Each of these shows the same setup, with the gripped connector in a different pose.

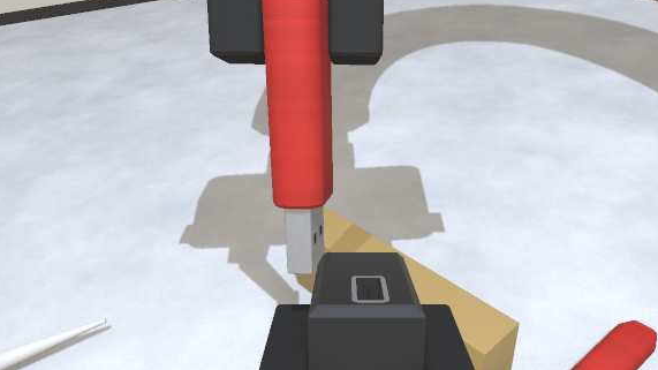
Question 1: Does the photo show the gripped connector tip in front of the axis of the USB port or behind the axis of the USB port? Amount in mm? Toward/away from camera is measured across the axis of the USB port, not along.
0 mm
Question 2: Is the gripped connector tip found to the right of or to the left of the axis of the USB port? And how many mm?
12 mm left
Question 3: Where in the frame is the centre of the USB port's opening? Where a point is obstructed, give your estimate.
(369, 288)

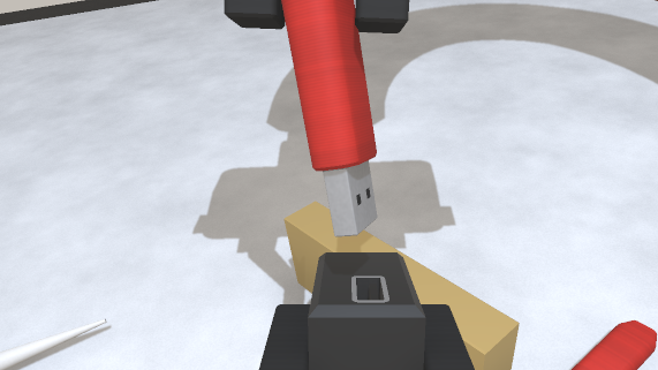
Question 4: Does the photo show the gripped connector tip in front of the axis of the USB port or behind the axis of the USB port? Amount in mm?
2 mm behind
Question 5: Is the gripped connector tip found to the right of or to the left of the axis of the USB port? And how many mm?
2 mm left
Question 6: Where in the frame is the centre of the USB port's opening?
(369, 288)

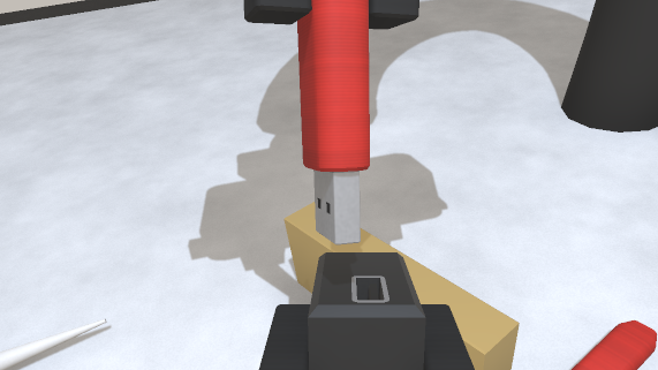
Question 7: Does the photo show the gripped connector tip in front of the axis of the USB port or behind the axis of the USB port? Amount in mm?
3 mm in front
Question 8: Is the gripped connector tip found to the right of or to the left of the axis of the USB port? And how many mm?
6 mm left
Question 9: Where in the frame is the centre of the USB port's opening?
(369, 288)
